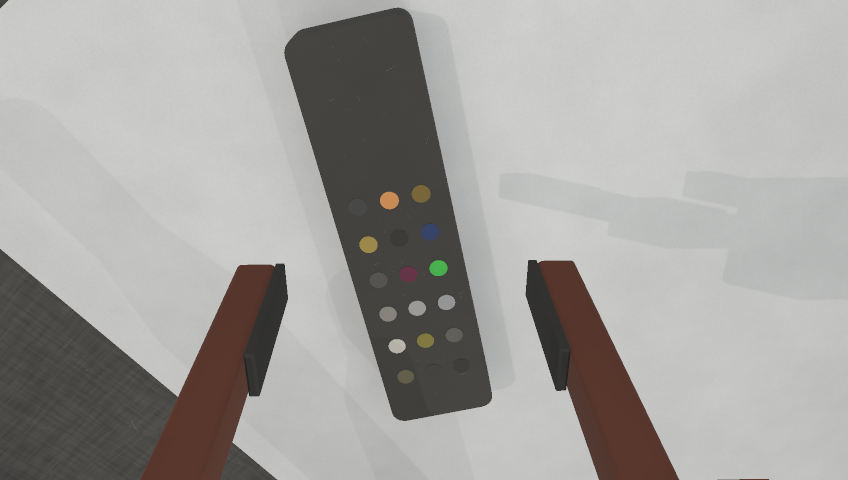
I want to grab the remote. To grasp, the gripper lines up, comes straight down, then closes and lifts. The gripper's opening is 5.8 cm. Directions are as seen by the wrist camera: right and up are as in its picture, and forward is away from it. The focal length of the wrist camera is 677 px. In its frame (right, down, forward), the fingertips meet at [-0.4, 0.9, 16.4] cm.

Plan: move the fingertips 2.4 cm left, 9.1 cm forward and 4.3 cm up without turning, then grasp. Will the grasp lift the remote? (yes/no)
no

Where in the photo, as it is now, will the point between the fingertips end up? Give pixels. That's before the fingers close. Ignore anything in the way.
[348, 150]

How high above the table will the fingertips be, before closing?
0.5 cm

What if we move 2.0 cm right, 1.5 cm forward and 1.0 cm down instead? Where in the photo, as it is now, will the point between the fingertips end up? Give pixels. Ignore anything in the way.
[483, 311]

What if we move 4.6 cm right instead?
[595, 279]

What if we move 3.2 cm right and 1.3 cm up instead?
[539, 227]
